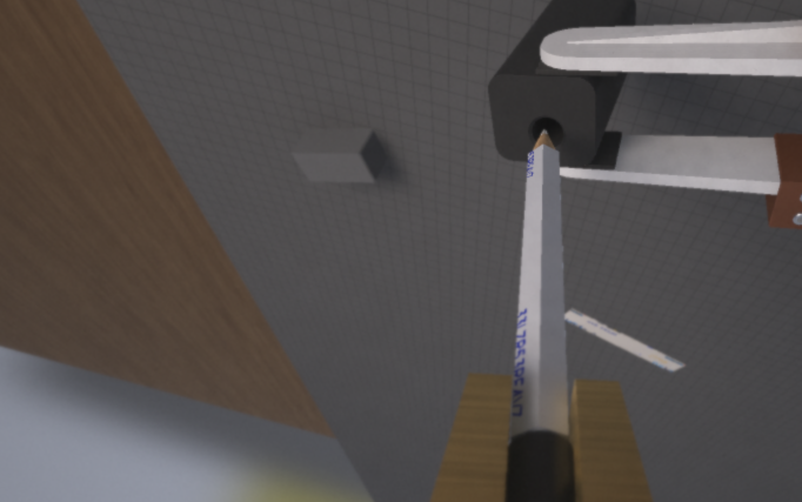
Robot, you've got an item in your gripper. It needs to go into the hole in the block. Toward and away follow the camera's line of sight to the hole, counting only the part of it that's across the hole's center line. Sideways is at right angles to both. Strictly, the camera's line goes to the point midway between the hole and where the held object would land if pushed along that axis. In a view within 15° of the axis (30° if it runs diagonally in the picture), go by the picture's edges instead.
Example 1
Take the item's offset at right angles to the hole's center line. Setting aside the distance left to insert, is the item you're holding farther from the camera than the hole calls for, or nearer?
Nearer
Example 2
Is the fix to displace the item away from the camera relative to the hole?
Yes
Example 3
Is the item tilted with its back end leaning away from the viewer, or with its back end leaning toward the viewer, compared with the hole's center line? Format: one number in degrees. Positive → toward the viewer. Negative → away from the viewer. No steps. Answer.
12
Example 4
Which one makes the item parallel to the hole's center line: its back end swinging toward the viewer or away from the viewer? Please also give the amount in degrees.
12 degrees away
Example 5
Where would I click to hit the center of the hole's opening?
x=546, y=134
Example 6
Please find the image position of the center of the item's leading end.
x=544, y=131
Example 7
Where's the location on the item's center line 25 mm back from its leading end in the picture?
x=544, y=168
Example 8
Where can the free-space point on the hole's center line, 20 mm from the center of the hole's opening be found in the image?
x=529, y=168
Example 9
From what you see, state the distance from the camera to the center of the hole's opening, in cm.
18.4 cm
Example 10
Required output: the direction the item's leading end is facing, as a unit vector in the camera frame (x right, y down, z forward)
[0.02, -0.66, 0.75]
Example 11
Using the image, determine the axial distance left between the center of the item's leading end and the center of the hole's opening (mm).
4.1
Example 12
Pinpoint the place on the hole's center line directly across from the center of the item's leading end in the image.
x=543, y=140
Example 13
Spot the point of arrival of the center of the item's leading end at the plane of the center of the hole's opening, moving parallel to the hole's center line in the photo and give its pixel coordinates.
x=547, y=125
